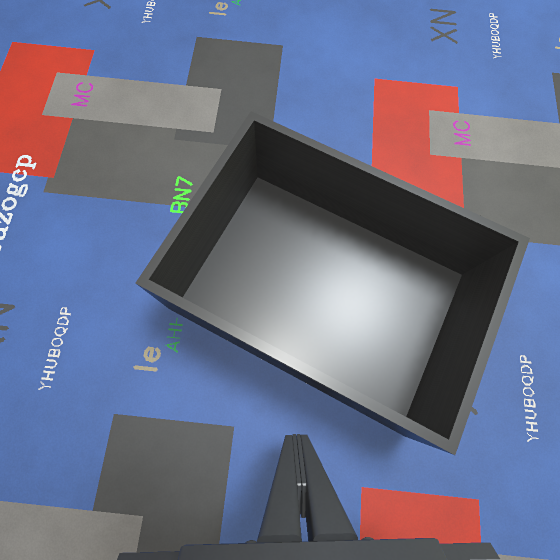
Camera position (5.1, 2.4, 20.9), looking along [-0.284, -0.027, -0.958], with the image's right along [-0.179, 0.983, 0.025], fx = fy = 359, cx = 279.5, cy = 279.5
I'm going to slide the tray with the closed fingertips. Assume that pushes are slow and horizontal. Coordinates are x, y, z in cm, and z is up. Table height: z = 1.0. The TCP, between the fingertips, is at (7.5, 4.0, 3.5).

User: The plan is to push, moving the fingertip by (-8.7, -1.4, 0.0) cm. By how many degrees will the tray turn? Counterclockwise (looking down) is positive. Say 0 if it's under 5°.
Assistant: -21

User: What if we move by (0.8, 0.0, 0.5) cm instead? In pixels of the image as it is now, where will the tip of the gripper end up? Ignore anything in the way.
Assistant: (293, 470)

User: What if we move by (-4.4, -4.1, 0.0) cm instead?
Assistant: (227, 334)

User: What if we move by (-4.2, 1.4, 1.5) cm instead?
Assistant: (346, 355)

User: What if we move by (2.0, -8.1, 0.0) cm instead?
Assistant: (104, 463)

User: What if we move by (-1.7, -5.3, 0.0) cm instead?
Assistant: (188, 385)
